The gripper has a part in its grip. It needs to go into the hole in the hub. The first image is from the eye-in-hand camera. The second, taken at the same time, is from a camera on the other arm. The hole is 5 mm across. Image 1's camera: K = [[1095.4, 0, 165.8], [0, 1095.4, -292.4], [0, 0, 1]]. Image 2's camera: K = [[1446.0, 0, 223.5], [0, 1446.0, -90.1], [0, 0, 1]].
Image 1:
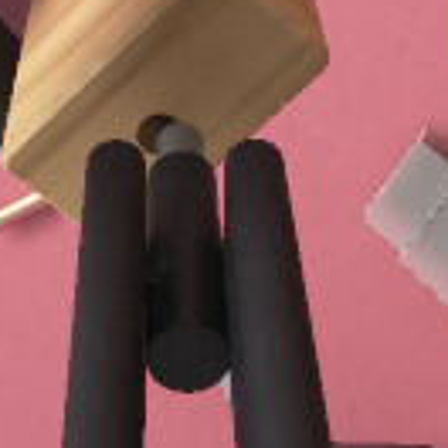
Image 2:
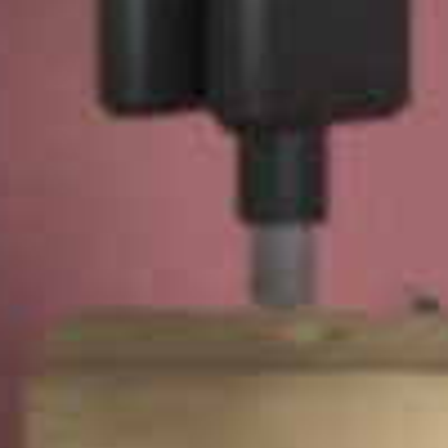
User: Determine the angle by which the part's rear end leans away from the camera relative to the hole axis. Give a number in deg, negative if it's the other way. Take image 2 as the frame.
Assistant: 0
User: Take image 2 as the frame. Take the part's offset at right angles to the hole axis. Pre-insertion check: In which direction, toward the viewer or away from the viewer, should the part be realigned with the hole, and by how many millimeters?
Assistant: Toward the viewer, 0.8 mm
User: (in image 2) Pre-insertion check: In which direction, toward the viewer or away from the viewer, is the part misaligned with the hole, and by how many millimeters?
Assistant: Away from the viewer, 0.8 mm
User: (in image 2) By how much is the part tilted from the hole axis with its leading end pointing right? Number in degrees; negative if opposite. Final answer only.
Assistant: 0
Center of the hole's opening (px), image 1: [160, 134]
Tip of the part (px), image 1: [180, 141]
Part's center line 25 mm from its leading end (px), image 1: [187, 350]
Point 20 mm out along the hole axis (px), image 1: [162, 288]
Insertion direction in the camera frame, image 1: [-0.01, -0.27, 0.96]
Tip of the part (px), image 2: [282, 300]
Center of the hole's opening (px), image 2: [310, 333]
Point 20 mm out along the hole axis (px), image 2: [308, 43]
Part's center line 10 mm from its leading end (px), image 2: [281, 156]
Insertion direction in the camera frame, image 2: [0.00, 1.00, -0.03]
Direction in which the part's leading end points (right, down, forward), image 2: [0.00, 1.00, -0.03]
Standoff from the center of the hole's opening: 2.0 mm
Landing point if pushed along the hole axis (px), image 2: [282, 330]
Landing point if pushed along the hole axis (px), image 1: [179, 128]
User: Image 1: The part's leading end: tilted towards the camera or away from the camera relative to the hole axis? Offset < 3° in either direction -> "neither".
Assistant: neither
